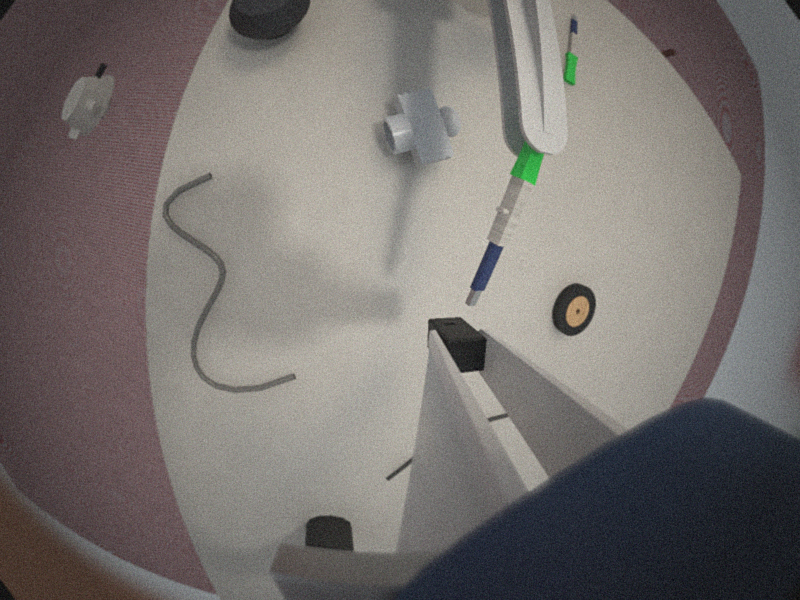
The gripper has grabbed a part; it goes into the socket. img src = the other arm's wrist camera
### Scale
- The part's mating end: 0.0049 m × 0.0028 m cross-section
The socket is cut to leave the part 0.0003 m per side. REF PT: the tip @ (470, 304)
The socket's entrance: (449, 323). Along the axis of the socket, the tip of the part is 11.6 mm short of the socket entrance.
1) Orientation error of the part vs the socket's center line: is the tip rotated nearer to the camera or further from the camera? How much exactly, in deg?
Further, 10.5 degrees
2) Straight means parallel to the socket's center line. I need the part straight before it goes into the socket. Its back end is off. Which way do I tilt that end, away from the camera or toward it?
Away from the camera.
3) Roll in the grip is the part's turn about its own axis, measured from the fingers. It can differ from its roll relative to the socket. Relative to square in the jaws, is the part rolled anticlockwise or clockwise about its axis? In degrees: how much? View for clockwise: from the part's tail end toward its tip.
Hard to tell from this view: somewhere between 14.0 degrees anticlockwise and 58.0 degrees anticlockwise. I'd look again from closer, or from another side.
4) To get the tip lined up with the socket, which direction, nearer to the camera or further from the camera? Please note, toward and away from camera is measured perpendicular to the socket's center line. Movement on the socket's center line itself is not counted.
Further
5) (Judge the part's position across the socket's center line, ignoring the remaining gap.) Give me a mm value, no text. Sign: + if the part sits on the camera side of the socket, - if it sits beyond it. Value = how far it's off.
5
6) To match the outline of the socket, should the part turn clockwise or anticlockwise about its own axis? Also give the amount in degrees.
Can't tell exactly from this view: somewhere between 56.0 degrees clockwise and 11.0 degrees clockwise. A closer look or another angle would help.
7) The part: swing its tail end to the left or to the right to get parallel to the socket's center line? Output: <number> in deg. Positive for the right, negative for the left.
-19.2
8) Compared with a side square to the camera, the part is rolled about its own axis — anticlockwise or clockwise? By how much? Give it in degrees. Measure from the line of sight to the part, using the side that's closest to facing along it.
Can't tell exactly from this view: somewhere between 72.0 degrees clockwise and 27.0 degrees clockwise. I'd look again from closer, or from another side.
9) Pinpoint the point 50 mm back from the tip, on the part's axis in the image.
(514, 202)
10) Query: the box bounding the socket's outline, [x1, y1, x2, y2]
[443, 322, 456, 325]
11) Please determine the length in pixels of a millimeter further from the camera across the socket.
0.6
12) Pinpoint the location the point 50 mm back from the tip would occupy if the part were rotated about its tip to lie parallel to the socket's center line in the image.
(474, 193)
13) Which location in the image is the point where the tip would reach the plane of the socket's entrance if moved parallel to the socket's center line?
(468, 328)
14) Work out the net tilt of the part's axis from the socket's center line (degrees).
21.8 degrees
